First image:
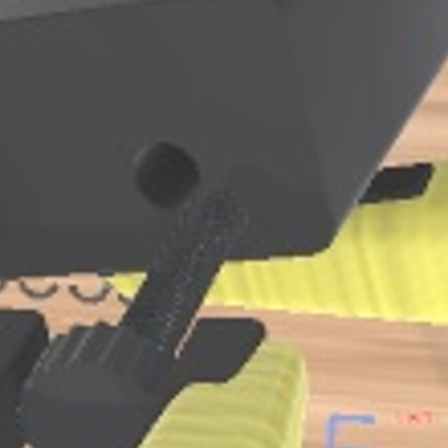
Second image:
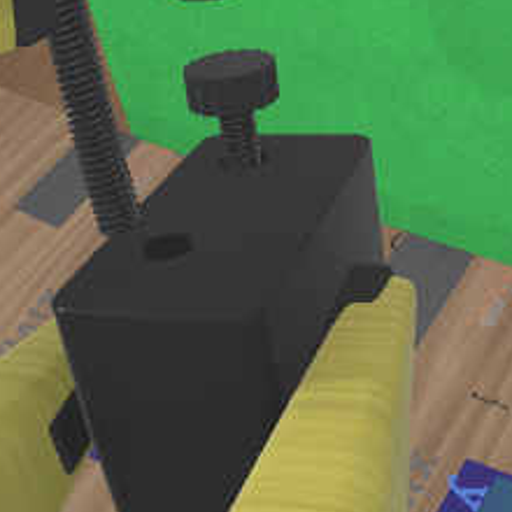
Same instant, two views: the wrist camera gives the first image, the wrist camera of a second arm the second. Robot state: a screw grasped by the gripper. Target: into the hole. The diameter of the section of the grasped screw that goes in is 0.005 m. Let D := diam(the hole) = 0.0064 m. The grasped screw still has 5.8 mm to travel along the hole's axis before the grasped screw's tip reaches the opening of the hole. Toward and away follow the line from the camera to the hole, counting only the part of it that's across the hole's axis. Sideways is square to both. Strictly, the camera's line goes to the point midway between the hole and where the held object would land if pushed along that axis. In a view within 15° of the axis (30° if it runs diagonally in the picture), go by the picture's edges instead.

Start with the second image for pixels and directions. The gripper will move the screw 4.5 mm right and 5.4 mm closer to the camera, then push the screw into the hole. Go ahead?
Not yet. That move goes the wrong way. Swing the screw's rear end 4 deg right, pivoting on its leading end. Move the screw 4.5 mm right and 5.4 mm farther from the camera. Then push it straight in.
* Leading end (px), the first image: (219, 210)
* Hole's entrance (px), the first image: (166, 176)
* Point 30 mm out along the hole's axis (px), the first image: (25, 346)
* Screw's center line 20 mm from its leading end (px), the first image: (145, 341)
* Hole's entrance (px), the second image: (167, 246)
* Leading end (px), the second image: (122, 227)
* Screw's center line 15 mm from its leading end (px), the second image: (84, 91)
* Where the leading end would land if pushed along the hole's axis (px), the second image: (133, 276)
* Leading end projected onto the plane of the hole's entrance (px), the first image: (241, 180)
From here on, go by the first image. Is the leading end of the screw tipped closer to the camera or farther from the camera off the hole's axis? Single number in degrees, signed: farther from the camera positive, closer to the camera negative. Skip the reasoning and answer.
-1
